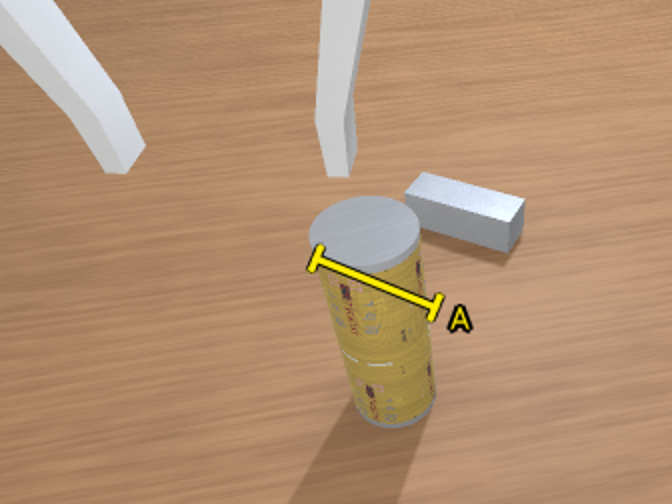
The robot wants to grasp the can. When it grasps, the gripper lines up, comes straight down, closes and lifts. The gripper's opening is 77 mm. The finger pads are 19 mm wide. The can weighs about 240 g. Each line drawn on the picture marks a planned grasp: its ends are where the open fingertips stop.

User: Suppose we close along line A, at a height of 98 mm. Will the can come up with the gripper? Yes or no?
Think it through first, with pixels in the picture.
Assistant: Open fingertips: (316, 258) and (435, 307)
Way in: clear.
The fingers overlap it by 36 mm from their tips.
Width at the pads: 52 mm
Once gripped, the pads press on it head-on.
Weight: about 240 g
Center of mass: (382, 324), 1 mm horizontally from the middle of where it's gripped
The pads can hold that.
Answer: Yes
